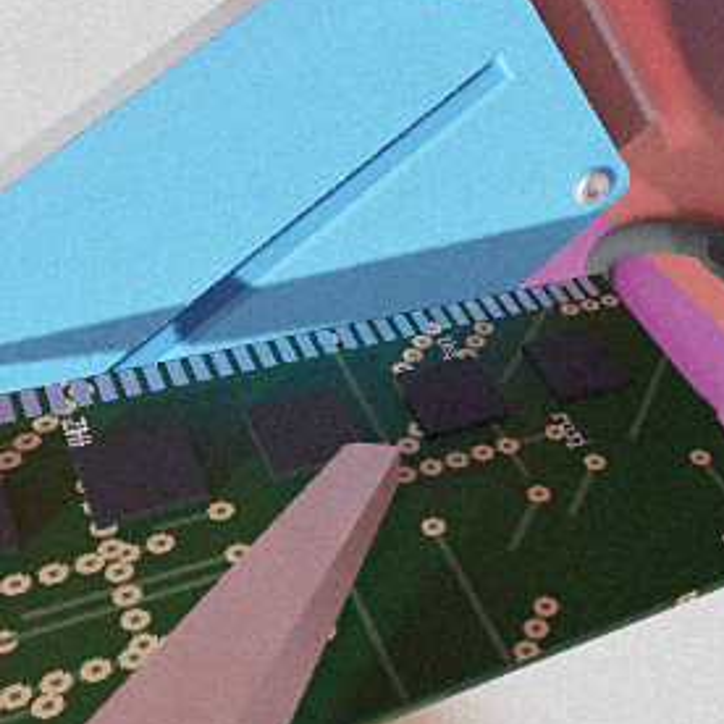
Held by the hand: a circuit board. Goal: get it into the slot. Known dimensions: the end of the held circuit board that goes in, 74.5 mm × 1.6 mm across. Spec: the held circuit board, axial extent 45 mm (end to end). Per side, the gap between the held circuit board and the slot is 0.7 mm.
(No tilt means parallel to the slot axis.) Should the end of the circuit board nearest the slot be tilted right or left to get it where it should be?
left
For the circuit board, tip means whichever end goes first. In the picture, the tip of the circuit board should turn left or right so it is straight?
left
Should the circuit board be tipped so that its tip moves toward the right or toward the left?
Its tip should move toward the left.
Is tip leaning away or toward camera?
toward
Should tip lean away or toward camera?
away
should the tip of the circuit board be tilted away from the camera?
yes
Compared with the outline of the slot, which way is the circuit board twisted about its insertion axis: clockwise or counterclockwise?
It's twisted clockwise.
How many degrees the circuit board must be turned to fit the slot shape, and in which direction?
35° counterclockwise
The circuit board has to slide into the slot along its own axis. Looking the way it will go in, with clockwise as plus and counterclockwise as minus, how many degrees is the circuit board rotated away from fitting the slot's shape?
+35°
